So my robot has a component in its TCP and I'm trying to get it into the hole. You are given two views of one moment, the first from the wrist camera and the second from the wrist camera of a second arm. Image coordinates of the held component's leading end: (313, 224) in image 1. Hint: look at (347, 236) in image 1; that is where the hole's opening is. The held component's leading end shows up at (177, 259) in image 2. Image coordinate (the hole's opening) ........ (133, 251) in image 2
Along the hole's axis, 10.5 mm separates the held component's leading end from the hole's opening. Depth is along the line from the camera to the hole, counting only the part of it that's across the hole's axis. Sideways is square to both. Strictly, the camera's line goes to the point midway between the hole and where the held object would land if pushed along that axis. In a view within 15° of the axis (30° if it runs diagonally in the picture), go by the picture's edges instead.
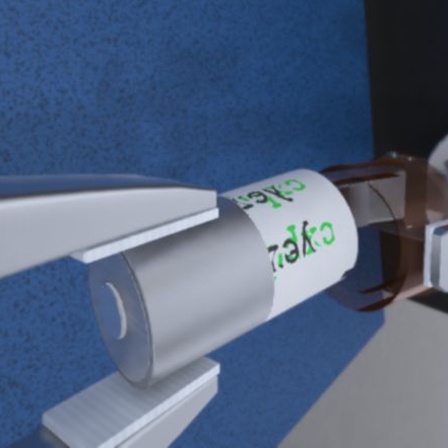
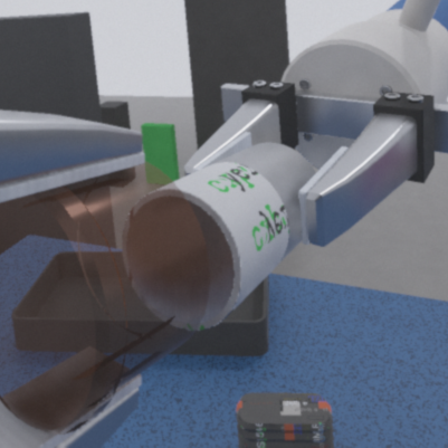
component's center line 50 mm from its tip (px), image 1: (161, 289)
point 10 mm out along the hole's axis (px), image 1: (324, 242)
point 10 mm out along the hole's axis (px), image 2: (163, 238)
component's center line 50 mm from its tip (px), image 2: (260, 201)
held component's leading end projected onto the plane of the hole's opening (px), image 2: (146, 274)
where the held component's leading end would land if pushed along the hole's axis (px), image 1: (337, 219)

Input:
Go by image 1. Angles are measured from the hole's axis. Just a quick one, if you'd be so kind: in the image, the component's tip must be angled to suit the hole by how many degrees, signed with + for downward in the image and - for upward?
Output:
+7.7°

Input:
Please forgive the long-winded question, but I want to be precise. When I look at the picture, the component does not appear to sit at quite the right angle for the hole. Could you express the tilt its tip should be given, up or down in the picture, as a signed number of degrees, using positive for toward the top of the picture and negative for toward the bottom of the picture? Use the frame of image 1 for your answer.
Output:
-7.7°

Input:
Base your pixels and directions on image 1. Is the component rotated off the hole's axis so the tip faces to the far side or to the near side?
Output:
near side

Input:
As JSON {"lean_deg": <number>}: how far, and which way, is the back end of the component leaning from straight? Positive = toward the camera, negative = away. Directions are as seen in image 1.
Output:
{"lean_deg": -3.2}

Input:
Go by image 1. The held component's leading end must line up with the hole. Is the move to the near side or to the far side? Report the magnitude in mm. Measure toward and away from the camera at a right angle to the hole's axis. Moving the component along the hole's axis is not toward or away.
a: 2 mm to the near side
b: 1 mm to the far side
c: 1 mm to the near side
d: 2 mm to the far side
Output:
a

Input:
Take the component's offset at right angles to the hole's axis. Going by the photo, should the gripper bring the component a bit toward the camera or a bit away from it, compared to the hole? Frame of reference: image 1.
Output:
A bit toward the camera, 2 mm.

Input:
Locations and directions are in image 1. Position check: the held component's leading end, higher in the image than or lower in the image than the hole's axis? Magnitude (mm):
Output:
higher, 5 mm

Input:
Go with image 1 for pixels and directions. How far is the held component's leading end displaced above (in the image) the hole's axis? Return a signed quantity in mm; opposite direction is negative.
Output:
5

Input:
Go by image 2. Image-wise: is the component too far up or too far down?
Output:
Too far down

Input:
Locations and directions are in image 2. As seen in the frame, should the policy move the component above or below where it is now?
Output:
Above
